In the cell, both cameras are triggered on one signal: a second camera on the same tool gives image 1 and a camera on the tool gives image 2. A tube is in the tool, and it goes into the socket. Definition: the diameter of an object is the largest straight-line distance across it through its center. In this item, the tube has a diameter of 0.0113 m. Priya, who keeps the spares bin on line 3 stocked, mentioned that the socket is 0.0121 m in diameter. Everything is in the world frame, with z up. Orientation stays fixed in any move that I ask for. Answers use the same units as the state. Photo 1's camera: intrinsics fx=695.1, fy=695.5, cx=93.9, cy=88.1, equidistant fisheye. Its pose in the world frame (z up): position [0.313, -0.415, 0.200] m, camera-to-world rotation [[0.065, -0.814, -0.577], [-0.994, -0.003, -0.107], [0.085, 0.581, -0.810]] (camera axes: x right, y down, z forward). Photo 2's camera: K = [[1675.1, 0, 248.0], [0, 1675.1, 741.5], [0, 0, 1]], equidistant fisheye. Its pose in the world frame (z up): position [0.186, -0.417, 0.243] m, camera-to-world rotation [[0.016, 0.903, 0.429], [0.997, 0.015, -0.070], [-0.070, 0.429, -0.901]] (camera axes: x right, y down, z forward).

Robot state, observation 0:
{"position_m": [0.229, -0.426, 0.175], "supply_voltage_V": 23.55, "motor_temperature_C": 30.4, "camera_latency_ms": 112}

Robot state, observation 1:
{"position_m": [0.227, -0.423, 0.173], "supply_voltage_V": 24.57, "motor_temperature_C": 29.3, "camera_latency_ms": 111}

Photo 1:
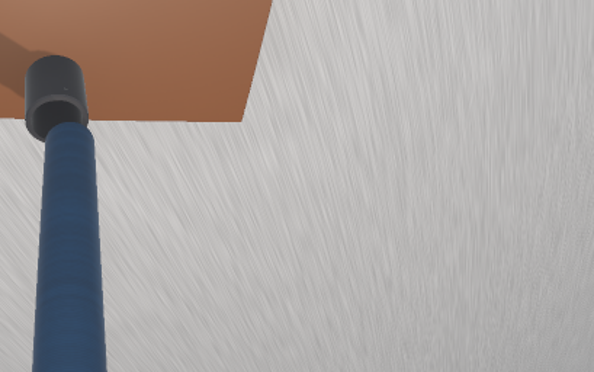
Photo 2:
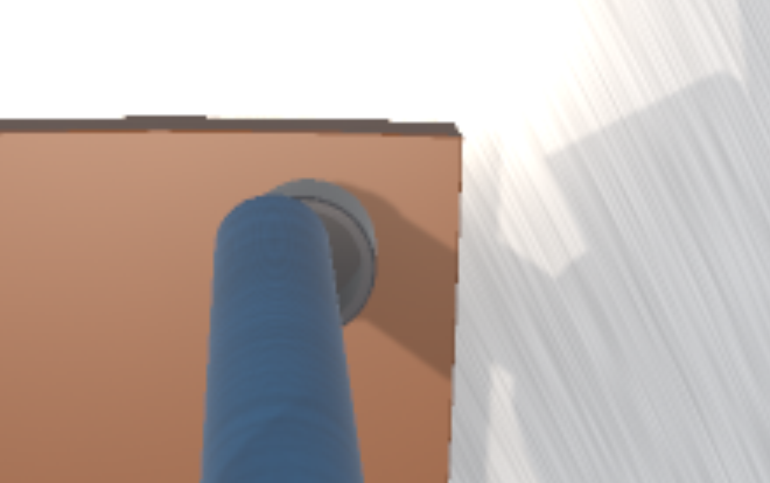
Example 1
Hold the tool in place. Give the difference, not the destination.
[0.000, 0.000, 0.000]
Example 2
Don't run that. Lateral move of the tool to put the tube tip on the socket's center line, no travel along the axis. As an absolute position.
[0.230, -0.420, 0.173]
